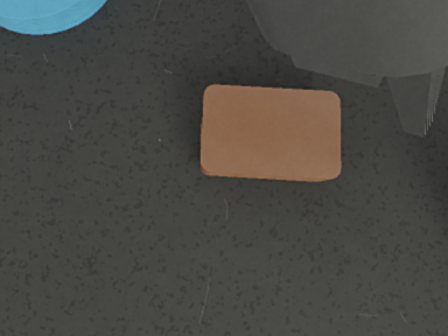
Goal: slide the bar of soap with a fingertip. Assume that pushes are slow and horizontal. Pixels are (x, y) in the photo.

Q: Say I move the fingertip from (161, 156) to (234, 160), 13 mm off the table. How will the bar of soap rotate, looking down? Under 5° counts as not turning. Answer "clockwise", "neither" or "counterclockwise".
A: counterclockwise
